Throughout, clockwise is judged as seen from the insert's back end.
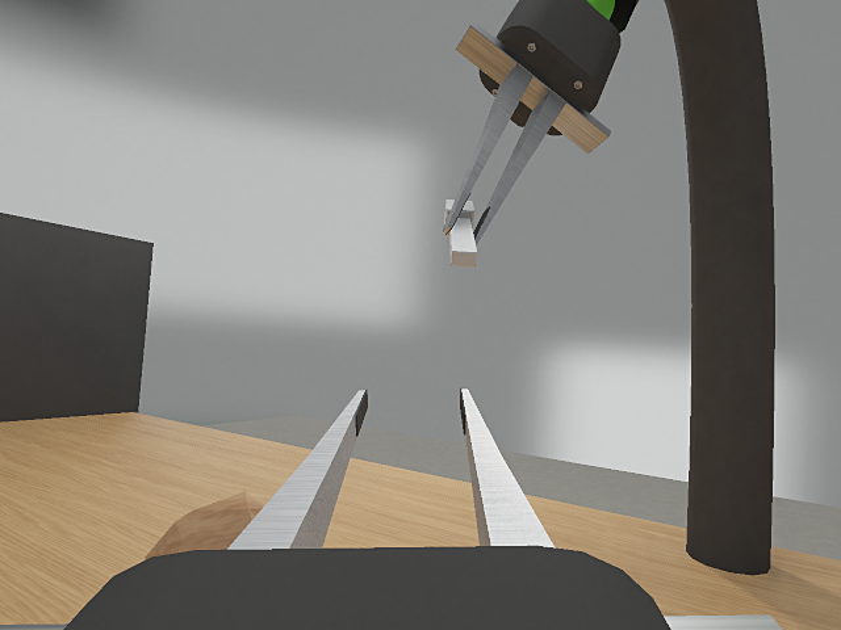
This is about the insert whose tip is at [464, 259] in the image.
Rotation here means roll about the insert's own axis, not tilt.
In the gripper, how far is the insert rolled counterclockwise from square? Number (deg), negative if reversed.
-31
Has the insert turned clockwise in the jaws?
Yes
